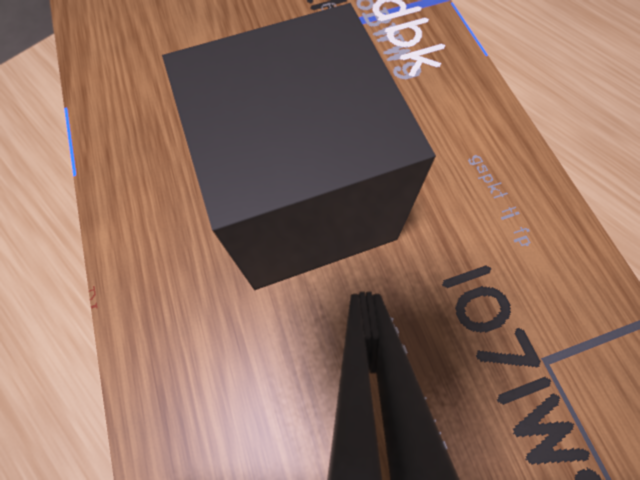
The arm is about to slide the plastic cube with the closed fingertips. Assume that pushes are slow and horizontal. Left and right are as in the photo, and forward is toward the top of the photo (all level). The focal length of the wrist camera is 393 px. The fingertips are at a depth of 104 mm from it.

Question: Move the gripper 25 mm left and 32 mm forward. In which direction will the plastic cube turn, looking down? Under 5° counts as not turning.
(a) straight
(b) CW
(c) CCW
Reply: b
